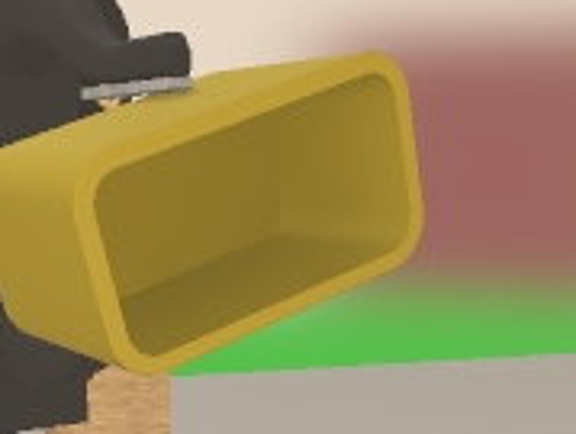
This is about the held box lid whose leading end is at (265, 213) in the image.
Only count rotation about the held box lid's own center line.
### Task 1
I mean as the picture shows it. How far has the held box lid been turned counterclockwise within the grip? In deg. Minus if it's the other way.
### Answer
16.3

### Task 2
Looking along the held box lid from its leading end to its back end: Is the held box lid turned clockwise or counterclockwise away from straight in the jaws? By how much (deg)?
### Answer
counterclockwise, 16.3 degrees
